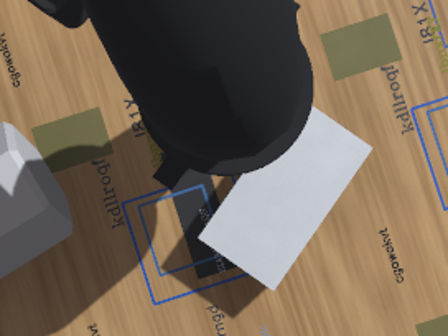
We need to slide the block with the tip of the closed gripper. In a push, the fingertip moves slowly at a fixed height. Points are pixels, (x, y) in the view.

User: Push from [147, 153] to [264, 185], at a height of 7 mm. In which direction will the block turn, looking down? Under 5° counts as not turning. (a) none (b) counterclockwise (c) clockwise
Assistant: a
